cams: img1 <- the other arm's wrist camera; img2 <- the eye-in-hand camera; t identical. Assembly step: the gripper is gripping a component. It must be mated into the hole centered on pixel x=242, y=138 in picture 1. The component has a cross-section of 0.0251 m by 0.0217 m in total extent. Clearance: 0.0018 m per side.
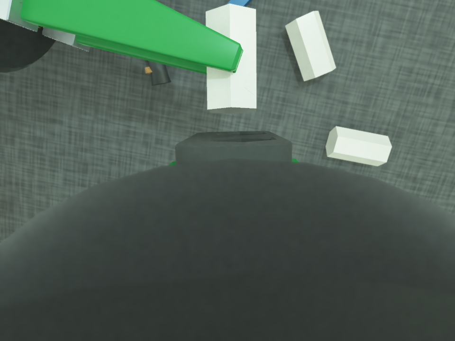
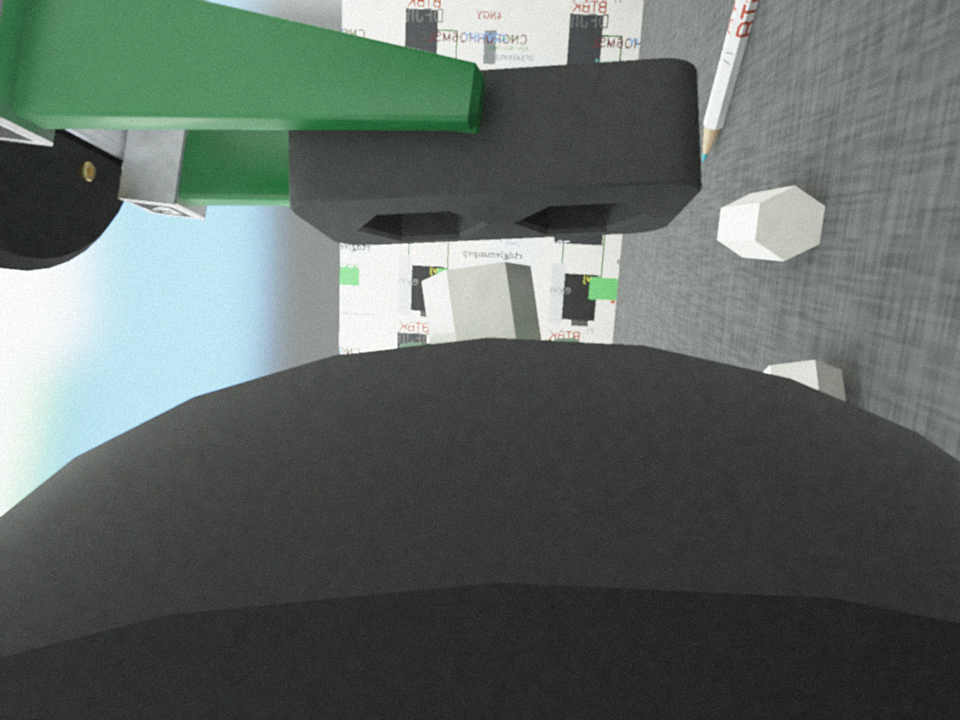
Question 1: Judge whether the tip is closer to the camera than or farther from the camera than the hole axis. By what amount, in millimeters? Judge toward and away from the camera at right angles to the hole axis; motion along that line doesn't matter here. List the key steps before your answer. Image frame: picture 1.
Picture 1: tip at (232, 110), hole at (242, 138)
Picture 2: tip at (476, 273), hole at (422, 227)
Let g be the gap along the axis, d the offset away from picture 1's camera, and s the offset to the right in picture 1
s ≈ -4.1 mm
In picture 1 it looks 13.0 mm out along the axis: 1.0 g + 0.08 d = 13.0
In picture 2 it looks 11.9 mm across the axis (right is positive): 0.99 d + 0.14 s = 11.9
Solving: g = 12.0 mm, d = 12.6 mm
So: Farther, 12.6 mm

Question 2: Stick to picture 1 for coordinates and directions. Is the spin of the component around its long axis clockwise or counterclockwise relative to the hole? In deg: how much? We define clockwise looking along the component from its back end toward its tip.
Clockwise, 3 degrees

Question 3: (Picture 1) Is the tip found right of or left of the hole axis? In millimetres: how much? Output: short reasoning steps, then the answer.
Tip at (232, 110), hole at (242, 138)
Gap along the axis ≈ 12.1 mm
Pushed straight in, it lands at (233, 136)
Its miss has a component of 9.2 px left
Scale that way ≈ 2.23 px/mm
Offset = 9.2 / 2.23 = 4.1 mm
So: Left, 4.1 mm

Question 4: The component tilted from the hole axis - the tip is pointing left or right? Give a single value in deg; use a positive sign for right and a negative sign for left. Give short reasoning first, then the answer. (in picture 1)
Tip at (232, 110)
30 mm back along its center line: (231, 44)
If it were straight, that would be at (230, 42)
The difference has a component of 0.8 px right
At about 2.22 px/mm, that's 0.8 / 2.22 = 0.4 mm
Its back end leans asin(0.4 / 30) = 1° that way, so its tip points left
So: -1

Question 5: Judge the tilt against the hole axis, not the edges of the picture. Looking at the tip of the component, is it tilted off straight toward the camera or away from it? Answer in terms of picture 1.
Toward

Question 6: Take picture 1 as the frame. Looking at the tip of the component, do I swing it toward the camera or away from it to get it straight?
Away

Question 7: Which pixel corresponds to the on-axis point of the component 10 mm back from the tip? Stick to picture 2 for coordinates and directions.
(482, 317)

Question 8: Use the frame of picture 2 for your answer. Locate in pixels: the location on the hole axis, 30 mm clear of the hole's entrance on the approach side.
(426, 354)

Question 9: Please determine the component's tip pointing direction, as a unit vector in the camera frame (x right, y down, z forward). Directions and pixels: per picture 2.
[-0.14, -0.99, 0.02]

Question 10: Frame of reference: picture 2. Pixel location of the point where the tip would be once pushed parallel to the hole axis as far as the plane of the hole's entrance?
(474, 221)

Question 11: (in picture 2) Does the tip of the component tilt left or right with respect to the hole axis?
Left
